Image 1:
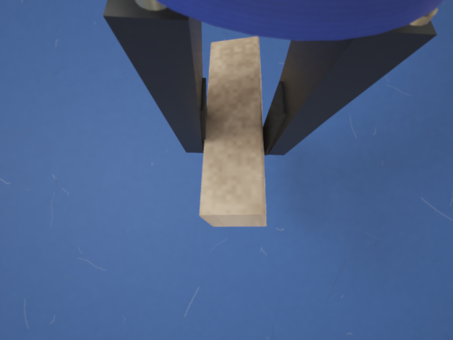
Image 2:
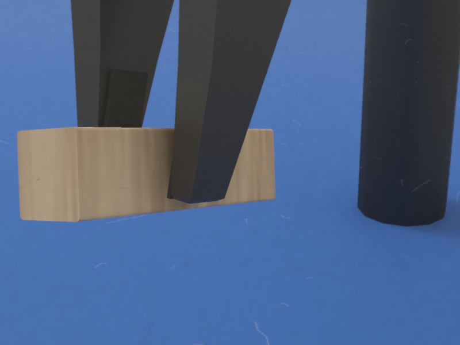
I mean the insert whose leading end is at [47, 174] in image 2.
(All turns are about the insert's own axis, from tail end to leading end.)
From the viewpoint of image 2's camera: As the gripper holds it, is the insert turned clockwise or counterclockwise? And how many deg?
counterclockwise, 13.3°
